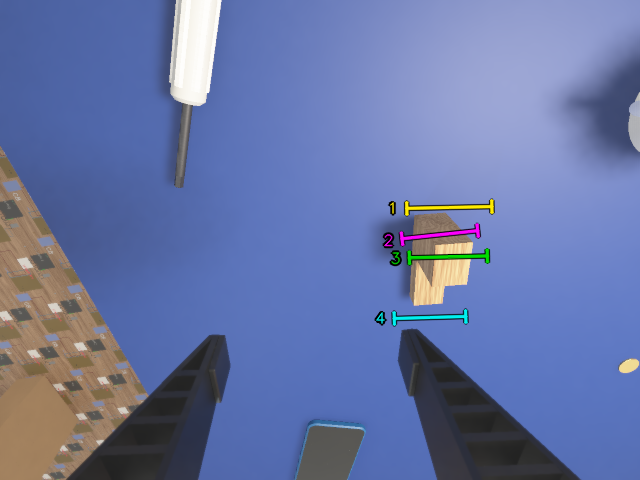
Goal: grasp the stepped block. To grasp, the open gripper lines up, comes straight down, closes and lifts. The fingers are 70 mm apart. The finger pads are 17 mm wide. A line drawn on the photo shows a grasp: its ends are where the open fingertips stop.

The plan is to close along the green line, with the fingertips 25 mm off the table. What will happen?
It's held firmly, and lifts cleanly.
